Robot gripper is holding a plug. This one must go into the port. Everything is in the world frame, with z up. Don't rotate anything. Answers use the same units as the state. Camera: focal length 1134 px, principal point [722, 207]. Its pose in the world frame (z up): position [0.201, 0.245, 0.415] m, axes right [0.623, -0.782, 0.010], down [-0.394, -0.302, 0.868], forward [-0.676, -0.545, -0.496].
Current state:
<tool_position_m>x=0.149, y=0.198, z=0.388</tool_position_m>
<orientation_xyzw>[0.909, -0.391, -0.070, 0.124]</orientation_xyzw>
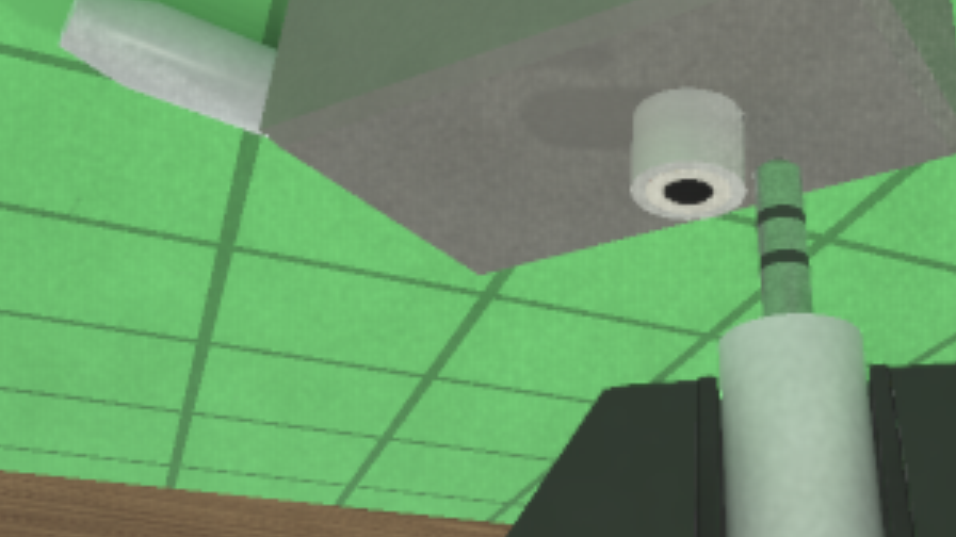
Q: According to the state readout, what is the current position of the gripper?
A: x=0.149, y=0.198, z=0.388

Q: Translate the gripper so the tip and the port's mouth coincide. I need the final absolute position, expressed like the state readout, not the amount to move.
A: x=0.138, y=0.198, z=0.385

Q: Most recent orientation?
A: [0.909, -0.391, -0.070, 0.124]

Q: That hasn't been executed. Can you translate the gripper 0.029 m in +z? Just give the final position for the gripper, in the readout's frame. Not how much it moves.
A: x=0.149, y=0.198, z=0.417
